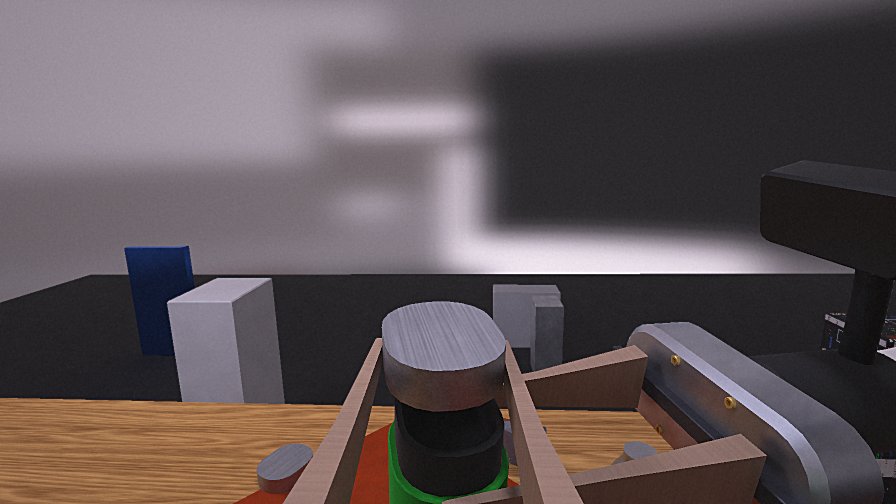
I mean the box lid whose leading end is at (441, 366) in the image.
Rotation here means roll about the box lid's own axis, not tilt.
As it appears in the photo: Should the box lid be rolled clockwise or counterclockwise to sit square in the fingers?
clockwise
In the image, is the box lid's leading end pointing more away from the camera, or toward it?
away
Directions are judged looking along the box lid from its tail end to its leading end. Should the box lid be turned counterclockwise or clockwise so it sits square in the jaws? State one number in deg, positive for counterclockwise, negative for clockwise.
-13.1
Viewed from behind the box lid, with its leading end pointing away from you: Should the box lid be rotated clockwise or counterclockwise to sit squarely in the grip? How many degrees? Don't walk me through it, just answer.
13.1° clockwise
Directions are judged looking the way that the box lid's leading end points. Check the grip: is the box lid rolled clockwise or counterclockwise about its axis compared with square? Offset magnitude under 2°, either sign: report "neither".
counterclockwise
